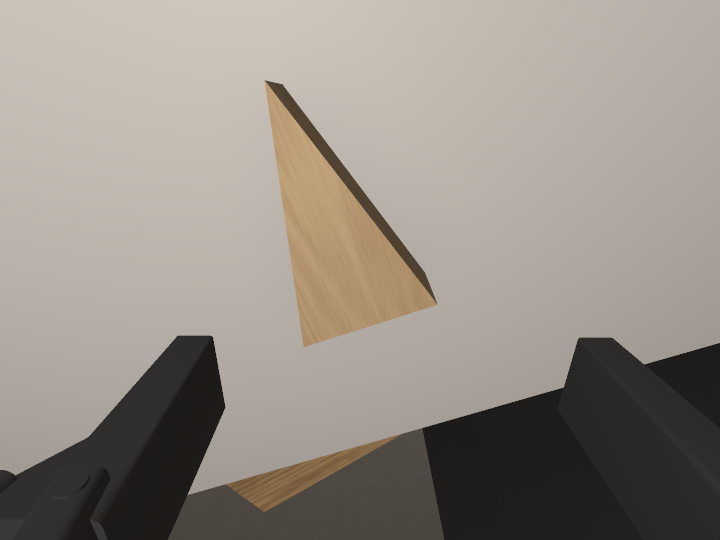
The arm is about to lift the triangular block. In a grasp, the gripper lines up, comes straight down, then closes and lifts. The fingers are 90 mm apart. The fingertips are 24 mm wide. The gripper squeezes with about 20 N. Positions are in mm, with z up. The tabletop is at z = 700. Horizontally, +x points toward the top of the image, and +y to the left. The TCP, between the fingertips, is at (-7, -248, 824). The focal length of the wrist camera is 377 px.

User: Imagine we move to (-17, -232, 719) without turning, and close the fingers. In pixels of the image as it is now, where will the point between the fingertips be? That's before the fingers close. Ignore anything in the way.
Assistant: (345, 256)

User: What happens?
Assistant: It's held firmly, and lifts cleanly.

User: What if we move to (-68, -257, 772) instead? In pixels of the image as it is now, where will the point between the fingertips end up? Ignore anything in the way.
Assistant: (399, 407)

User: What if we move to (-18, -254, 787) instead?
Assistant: (400, 331)

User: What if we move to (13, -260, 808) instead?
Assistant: (435, 278)

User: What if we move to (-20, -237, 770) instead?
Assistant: (353, 311)
